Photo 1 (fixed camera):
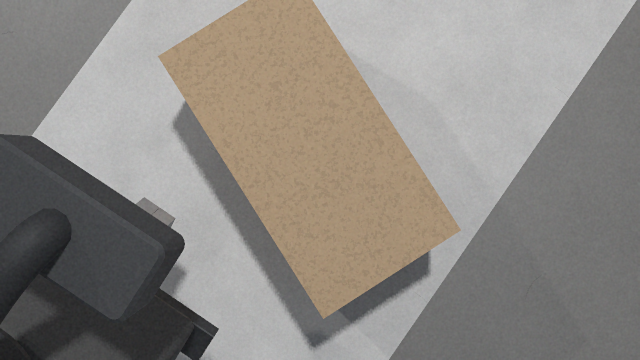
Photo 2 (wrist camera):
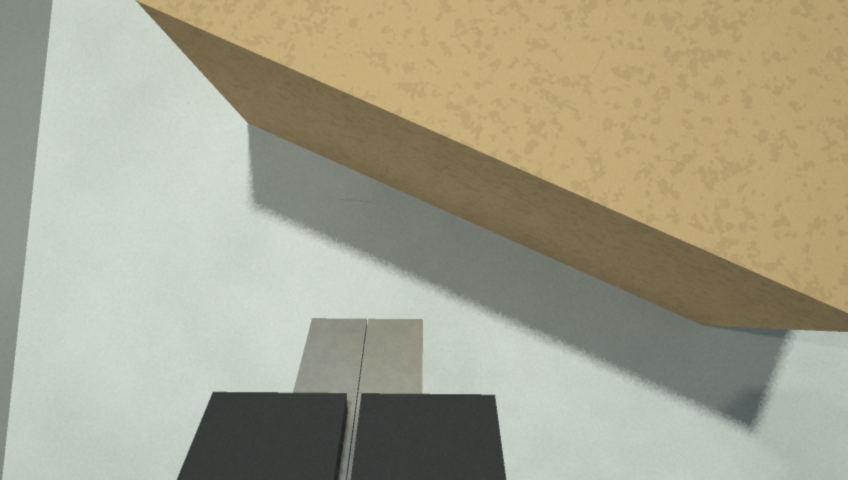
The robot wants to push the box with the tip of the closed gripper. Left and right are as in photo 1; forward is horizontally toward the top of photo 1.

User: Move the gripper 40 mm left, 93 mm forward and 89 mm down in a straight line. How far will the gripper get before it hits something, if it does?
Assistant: All the way
